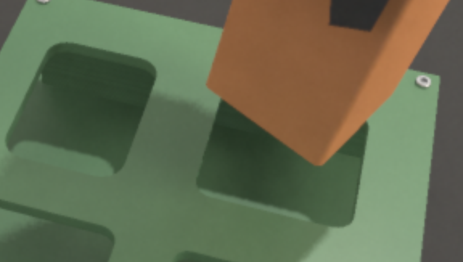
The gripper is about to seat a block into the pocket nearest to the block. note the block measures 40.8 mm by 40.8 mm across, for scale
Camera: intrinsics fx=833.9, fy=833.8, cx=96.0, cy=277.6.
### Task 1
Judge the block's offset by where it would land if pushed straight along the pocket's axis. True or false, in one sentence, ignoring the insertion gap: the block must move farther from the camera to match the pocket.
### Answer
False, it must not move farther from the camera.

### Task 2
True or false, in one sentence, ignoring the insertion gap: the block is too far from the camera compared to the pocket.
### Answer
True, it is too far from the camera.

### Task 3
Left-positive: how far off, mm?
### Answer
1.4 mm

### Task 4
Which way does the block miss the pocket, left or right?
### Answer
left

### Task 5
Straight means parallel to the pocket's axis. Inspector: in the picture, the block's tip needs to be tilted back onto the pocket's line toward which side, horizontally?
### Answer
Right

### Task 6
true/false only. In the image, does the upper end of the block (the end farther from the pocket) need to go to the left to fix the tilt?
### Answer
true

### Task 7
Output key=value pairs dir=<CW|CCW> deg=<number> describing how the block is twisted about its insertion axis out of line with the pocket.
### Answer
dir=CW deg=25

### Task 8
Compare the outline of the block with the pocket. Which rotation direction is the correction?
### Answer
Counterclockwise
